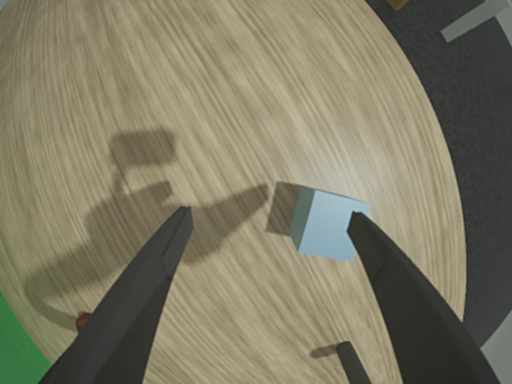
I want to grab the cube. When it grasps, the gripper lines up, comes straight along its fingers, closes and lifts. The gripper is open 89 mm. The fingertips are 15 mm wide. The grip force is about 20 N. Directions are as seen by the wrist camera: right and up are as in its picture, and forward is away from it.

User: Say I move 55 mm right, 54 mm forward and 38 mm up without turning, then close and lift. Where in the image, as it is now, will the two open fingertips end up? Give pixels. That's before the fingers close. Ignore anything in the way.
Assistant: (281, 161) and (377, 168)

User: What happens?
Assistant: The fingers miss it, and close on air.

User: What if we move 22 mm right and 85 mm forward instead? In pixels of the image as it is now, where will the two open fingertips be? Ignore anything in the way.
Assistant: (242, 206) and (333, 209)

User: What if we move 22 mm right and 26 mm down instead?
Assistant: (231, 263) and (375, 260)
